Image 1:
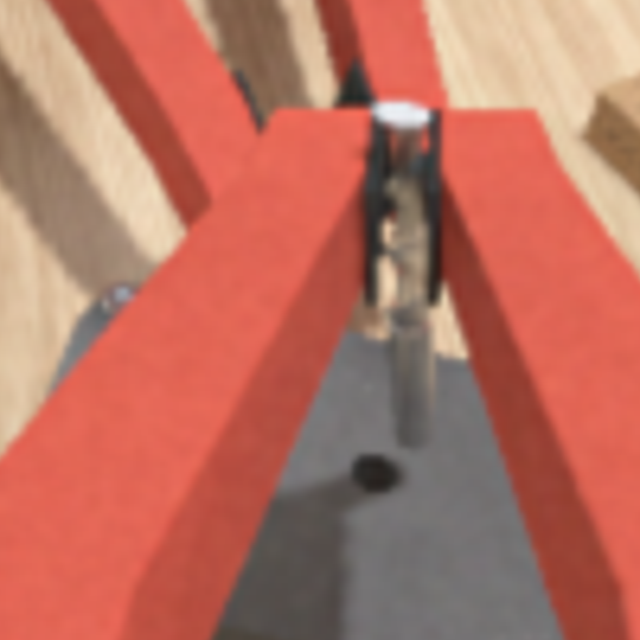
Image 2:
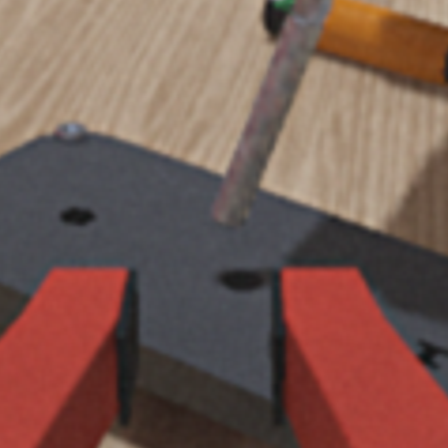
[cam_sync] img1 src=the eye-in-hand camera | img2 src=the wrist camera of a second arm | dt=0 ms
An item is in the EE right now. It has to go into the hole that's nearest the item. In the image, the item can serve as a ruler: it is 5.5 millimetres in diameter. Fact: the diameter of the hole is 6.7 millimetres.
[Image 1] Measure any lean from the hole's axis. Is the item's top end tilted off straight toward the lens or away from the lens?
Toward the lens, 18 degrees.

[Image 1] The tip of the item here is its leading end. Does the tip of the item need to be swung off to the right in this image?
No.

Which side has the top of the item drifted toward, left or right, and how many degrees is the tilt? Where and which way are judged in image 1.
Left, 8°

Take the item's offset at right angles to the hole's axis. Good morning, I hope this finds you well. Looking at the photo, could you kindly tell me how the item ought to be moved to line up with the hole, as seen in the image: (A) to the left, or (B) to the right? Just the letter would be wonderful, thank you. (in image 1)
A

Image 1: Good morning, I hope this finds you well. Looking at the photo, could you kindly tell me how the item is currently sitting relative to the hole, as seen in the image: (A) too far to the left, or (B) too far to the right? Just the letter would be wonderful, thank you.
B

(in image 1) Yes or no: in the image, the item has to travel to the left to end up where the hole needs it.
Yes
